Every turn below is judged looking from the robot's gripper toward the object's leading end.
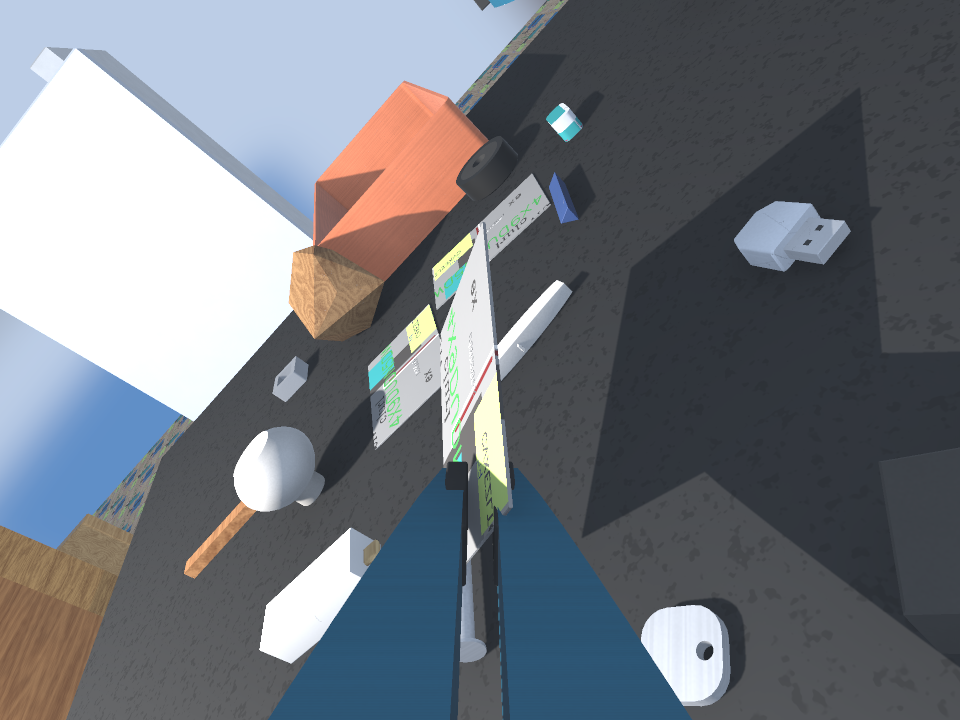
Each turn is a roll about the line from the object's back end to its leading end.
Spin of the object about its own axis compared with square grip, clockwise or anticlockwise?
Clockwise
